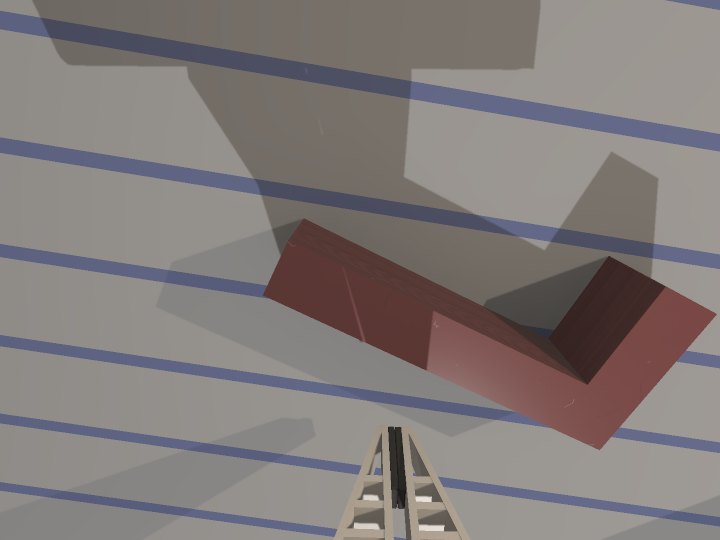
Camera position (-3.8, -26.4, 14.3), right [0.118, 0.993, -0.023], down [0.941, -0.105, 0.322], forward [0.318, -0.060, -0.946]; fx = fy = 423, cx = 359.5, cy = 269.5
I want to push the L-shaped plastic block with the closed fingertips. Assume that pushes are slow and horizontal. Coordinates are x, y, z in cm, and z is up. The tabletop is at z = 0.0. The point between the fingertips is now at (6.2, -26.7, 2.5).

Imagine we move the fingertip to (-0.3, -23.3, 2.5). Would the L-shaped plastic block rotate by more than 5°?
Yes

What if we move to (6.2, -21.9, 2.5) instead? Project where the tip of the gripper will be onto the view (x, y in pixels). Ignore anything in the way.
(536, 424)

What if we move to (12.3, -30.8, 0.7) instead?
(309, 530)

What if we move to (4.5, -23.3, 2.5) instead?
(492, 382)

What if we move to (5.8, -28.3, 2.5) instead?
(345, 428)
